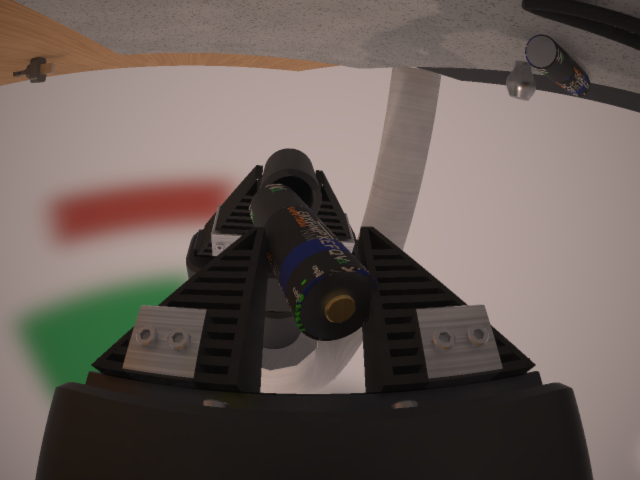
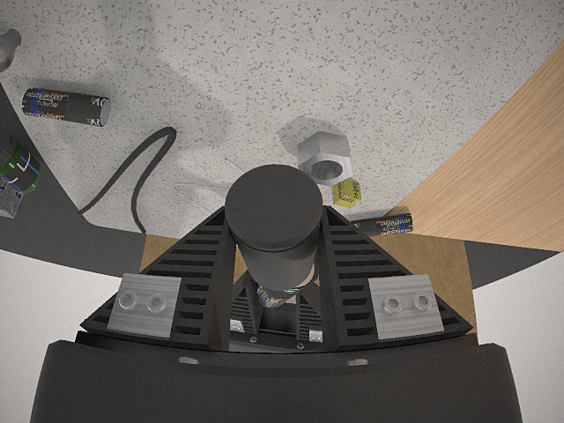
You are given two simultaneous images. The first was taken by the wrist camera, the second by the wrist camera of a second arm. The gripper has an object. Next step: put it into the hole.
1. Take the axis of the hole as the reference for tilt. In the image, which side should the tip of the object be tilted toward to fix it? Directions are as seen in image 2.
Left
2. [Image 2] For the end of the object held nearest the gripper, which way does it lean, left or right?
left
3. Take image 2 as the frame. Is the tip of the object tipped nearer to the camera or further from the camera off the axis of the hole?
nearer
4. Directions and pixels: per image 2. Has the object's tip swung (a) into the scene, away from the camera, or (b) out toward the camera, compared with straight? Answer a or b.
b
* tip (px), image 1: (274, 208)
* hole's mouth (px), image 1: (289, 199)
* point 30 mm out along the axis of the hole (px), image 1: (291, 228)
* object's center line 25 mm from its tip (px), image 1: (289, 231)
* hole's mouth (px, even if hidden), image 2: (279, 258)
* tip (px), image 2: (295, 267)
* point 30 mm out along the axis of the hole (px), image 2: (282, 278)
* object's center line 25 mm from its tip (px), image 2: (284, 279)
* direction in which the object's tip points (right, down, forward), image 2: [0.19, -0.44, -0.88]
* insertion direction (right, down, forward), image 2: [-0.03, -0.50, -0.87]
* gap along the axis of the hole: 12 mm
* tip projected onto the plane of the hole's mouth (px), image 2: (295, 258)
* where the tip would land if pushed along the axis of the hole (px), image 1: (275, 198)
